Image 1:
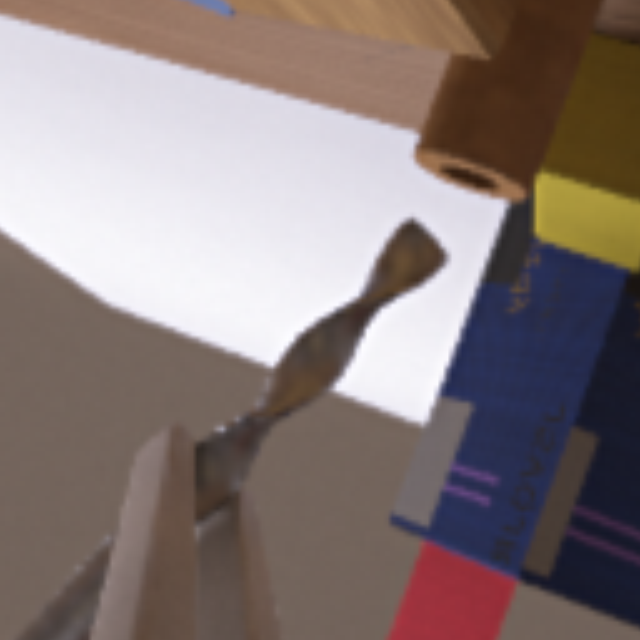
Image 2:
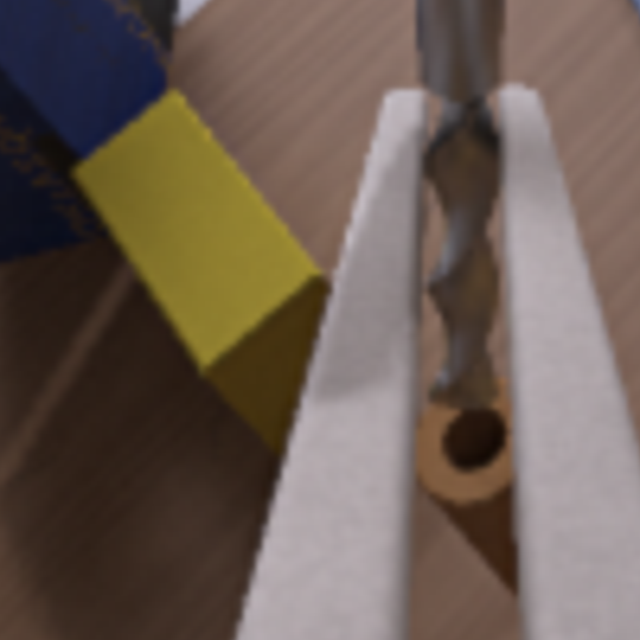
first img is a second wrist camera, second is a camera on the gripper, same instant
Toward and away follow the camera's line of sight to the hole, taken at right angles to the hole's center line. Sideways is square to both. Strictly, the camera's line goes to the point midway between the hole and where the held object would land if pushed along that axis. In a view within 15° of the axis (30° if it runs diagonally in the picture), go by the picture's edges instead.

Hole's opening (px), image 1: (469, 177)
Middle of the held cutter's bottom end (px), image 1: (429, 238)
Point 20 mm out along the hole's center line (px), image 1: (400, 359)
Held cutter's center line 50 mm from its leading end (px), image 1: (83, 611)
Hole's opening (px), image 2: (474, 438)
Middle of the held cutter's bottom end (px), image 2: (462, 395)
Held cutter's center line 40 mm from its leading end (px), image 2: (460, 84)
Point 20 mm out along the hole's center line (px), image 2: (385, 323)
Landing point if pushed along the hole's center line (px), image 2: (494, 436)
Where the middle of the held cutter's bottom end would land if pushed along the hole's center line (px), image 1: (455, 170)
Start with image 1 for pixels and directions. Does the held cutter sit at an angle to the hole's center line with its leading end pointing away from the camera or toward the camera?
Away
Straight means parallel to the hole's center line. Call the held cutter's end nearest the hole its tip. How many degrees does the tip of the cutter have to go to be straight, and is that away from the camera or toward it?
8°, toward the camera
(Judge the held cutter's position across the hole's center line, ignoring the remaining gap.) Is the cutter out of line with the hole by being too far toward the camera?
Yes
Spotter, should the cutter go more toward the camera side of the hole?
No
